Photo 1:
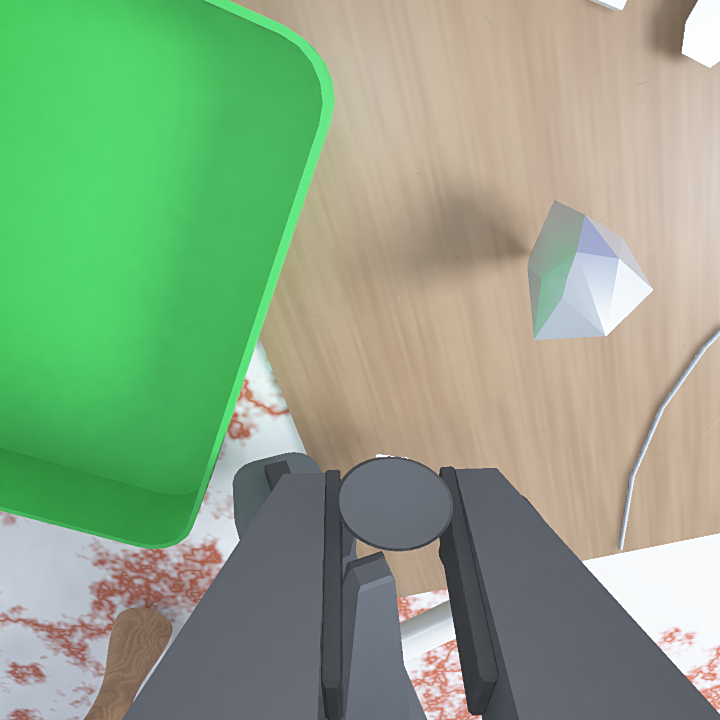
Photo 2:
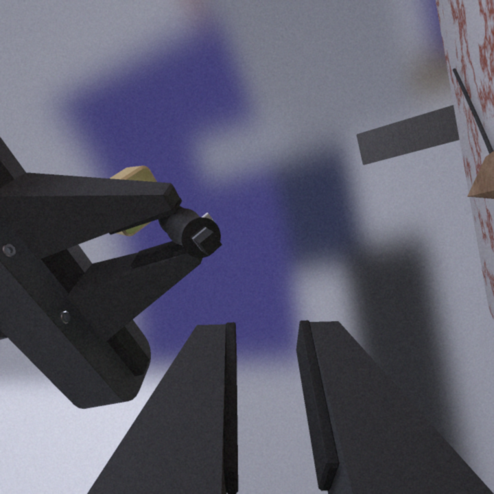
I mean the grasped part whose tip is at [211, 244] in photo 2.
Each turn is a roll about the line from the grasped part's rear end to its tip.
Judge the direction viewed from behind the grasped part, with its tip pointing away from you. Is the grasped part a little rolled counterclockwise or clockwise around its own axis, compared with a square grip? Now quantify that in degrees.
8° clockwise
